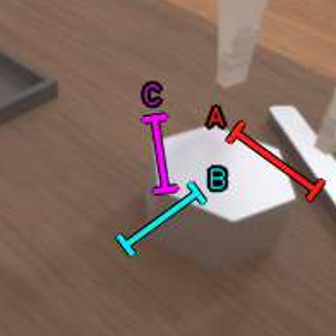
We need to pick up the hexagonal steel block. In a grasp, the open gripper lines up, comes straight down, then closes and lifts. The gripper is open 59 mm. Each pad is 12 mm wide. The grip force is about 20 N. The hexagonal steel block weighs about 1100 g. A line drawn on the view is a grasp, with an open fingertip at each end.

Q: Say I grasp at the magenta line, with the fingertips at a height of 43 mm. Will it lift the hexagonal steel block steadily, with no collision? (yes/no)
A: no
